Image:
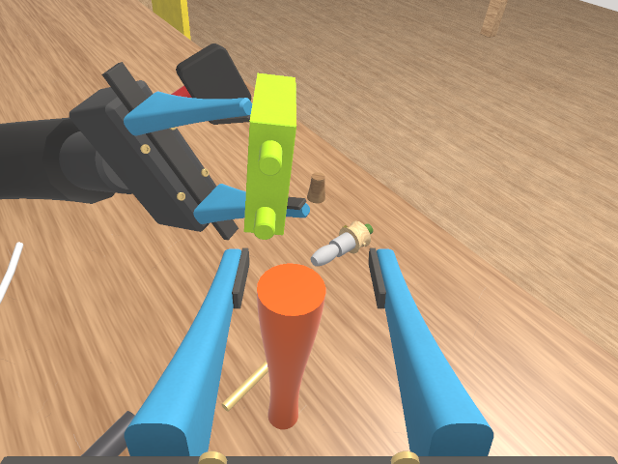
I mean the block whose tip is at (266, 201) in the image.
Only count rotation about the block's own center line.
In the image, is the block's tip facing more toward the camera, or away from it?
toward
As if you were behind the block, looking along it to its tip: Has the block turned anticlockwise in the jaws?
yes
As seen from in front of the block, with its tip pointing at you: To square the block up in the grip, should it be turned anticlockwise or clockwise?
anticlockwise
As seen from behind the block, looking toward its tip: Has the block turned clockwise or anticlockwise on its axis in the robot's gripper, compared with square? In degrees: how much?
anticlockwise, 32°
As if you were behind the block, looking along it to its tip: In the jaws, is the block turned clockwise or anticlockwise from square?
anticlockwise
